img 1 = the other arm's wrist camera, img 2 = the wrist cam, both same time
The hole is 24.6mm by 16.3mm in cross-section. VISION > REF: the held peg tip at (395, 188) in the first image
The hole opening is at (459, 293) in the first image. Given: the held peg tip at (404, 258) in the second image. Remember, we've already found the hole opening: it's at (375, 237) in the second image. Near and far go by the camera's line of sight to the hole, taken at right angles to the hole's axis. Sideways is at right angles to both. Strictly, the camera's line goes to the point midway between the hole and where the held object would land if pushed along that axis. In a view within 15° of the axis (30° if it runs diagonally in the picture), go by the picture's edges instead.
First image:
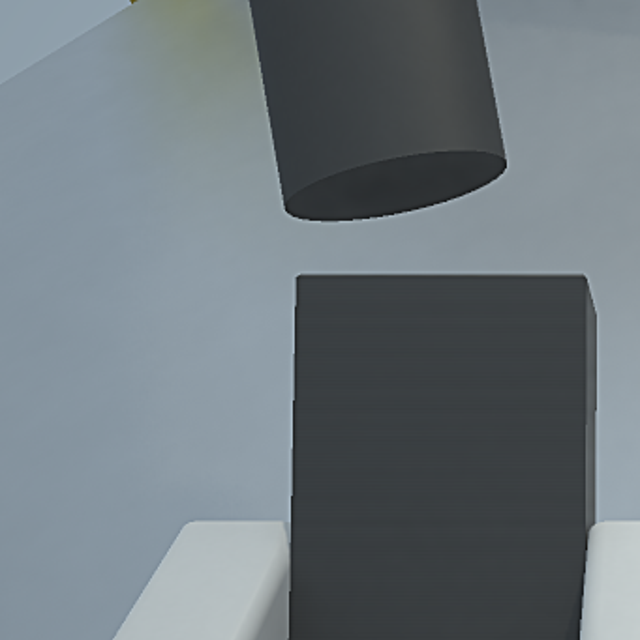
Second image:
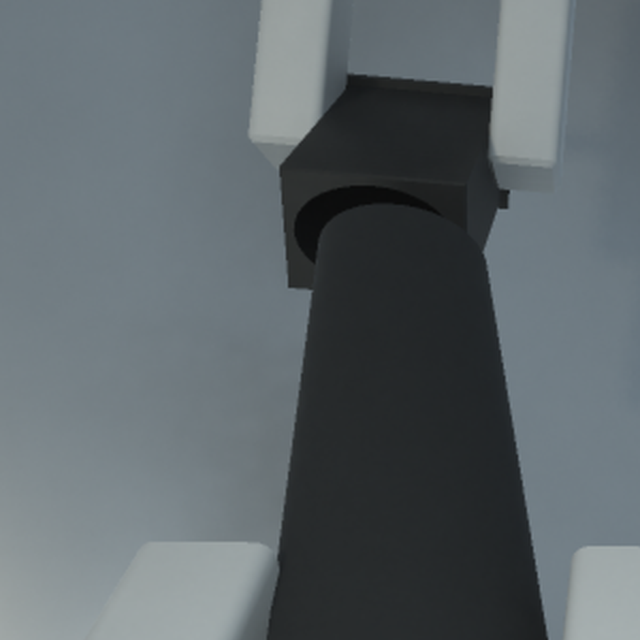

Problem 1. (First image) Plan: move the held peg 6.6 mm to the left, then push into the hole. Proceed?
Not yet. That move goes the wrong way. Tilt the held peg's rear end 10 deg to the right and 3 deg toward the viewer, pivoting on its tip. Turn it 14 deg anticlockwise, as seen from its rear end. Move the held peg 6.6 mm to the right. Then push it straight in.
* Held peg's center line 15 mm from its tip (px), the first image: (371, 50)
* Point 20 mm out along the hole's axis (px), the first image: (461, 107)
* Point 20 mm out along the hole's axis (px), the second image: (345, 290)
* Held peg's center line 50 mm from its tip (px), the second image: (408, 437)
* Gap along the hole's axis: 10.8 mm
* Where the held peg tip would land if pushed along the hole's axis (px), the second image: (417, 232)
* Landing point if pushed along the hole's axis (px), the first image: (394, 290)
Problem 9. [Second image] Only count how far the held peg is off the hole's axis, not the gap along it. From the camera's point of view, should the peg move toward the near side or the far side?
Toward the far side.
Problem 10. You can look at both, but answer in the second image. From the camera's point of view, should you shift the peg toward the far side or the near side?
The far side
